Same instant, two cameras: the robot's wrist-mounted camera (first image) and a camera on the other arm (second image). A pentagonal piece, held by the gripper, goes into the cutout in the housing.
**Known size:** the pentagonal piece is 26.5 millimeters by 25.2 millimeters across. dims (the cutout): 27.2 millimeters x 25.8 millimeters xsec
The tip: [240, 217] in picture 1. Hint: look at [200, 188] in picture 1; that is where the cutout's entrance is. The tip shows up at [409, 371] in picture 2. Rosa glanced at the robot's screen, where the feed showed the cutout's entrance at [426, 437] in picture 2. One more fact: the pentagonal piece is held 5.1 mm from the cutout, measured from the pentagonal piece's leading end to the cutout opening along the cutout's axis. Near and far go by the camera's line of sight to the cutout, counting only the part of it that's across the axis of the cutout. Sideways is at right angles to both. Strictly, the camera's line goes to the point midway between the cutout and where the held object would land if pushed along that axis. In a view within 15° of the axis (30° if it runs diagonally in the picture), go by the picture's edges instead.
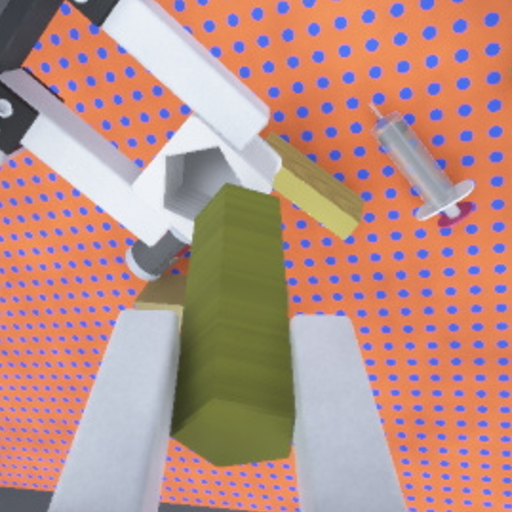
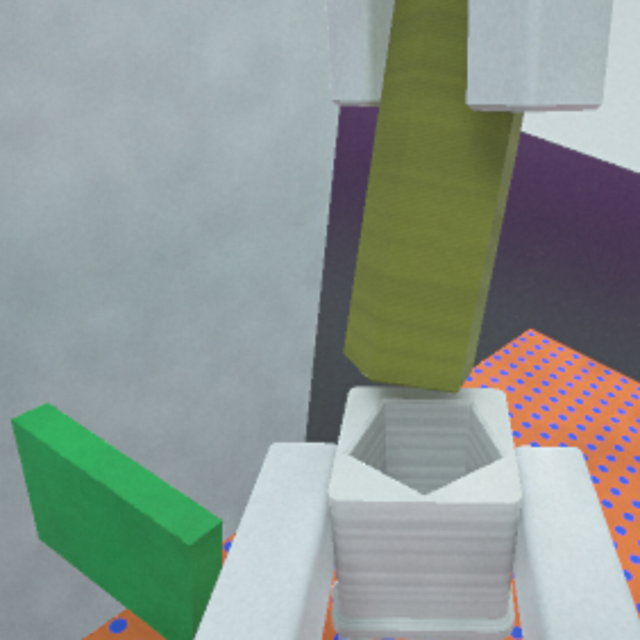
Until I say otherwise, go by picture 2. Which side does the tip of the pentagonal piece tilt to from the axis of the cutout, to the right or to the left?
Left
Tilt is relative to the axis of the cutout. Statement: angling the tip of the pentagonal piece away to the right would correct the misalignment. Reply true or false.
true
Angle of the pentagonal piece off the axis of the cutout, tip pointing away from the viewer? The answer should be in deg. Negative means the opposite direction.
-16
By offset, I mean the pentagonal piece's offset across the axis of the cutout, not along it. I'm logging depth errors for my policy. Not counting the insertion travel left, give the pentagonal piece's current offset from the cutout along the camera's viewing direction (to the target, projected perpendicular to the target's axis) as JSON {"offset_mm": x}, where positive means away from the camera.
{"offset_mm": 14.6}
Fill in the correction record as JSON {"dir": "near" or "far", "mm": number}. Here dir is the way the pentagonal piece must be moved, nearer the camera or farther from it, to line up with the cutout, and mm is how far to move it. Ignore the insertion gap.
{"dir": "near", "mm": 14.6}
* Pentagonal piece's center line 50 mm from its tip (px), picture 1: [238, 353]
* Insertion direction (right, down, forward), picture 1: [0.14, -0.39, 0.91]
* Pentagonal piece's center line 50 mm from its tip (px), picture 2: [457, 101]
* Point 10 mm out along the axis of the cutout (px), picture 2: [427, 392]
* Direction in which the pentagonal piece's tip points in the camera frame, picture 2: [-0.18, 0.95, 0.26]
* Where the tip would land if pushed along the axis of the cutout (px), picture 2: [409, 392]
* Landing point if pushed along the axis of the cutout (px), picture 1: [242, 211]
